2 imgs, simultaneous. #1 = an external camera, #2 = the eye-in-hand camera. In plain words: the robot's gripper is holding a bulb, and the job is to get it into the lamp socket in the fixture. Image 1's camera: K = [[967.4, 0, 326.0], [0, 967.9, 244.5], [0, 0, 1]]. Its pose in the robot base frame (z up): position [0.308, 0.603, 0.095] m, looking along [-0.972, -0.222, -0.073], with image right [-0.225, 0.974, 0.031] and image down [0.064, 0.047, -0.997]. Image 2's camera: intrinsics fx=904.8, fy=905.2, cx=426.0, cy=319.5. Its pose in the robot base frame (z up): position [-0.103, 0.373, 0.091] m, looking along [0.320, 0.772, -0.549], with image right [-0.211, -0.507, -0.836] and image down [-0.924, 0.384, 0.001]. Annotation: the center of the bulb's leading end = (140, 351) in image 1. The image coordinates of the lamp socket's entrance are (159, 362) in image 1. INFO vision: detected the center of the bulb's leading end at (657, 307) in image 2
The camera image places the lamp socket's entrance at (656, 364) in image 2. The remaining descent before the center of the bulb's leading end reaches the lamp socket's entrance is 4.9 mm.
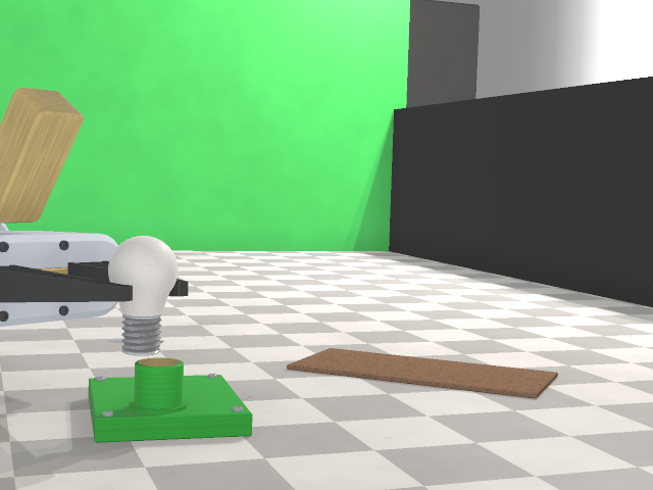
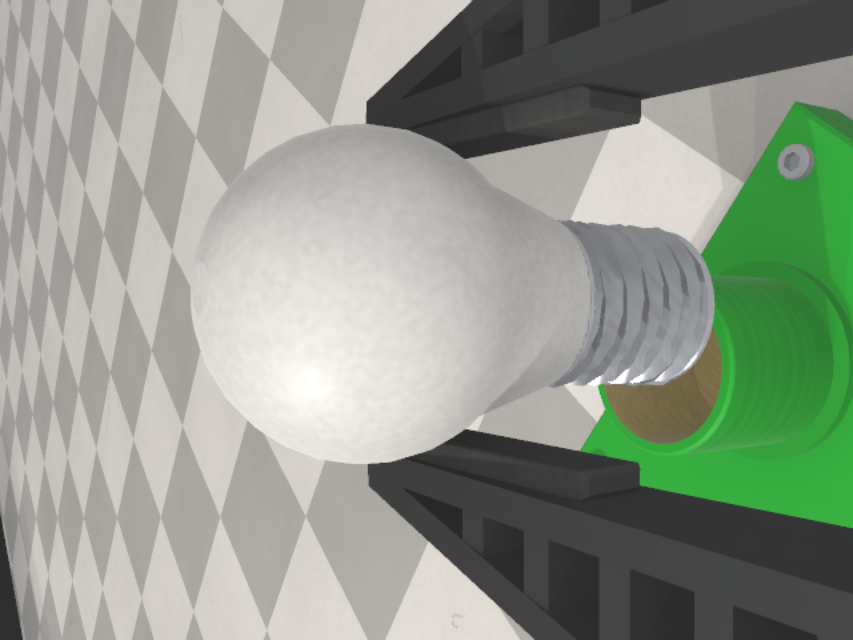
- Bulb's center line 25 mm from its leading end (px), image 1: (142, 294)
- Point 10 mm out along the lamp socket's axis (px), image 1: (159, 339)
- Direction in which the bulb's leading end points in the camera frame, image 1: [-0.05, 0.99, 0.11]
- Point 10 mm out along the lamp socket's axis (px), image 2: (592, 367)
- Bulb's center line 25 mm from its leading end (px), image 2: (463, 299)
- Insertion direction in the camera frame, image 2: [0.84, 0.00, 0.55]
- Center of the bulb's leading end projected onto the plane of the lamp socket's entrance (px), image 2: (688, 307)
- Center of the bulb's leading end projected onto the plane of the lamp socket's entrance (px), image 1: (140, 362)
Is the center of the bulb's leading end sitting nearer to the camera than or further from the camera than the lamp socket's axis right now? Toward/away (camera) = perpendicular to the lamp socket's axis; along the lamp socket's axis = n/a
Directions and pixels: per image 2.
Nearer
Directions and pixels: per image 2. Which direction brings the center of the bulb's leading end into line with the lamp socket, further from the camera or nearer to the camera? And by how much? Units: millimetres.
4.8 mm further
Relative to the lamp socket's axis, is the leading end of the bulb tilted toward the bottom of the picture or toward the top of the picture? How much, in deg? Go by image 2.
1° down
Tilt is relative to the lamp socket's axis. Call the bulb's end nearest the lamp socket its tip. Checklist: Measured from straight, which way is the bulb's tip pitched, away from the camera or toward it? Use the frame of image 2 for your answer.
The tip is pitched 2° toward the camera.
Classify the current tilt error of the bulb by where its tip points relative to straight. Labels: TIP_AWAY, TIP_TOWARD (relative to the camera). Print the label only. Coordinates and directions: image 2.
TIP_TOWARD
